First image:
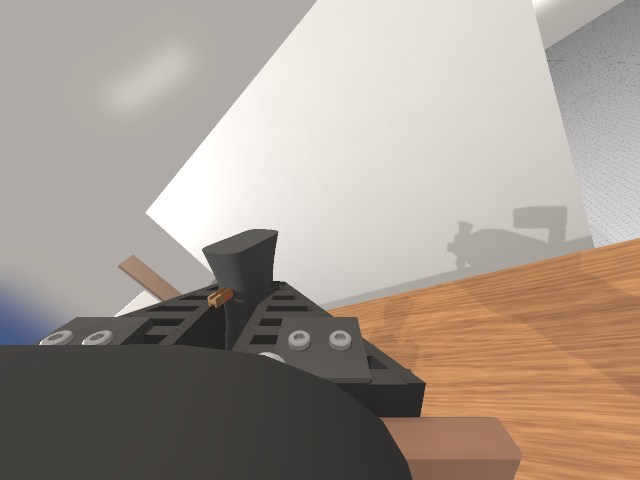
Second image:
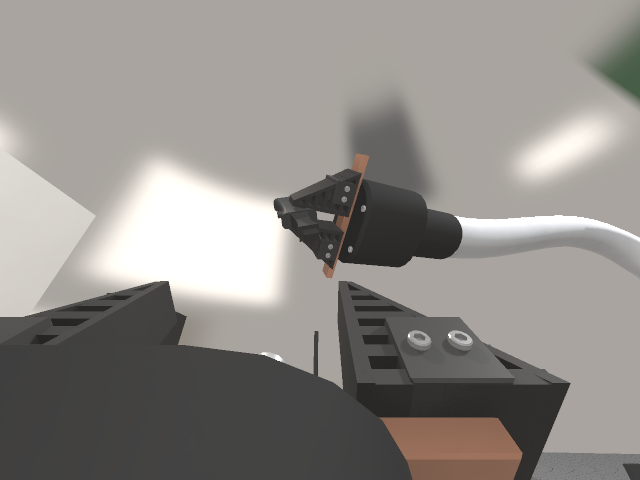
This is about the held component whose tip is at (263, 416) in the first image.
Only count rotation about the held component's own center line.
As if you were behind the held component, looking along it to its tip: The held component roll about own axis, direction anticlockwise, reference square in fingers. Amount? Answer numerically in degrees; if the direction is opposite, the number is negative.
-18
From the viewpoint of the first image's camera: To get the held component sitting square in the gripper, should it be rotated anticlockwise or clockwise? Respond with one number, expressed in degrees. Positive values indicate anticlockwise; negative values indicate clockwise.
+18
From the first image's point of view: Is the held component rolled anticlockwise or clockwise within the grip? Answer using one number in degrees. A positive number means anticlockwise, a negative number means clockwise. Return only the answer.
-18
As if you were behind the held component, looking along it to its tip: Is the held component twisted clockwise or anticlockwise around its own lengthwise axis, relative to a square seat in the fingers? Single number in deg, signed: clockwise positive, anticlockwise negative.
+18
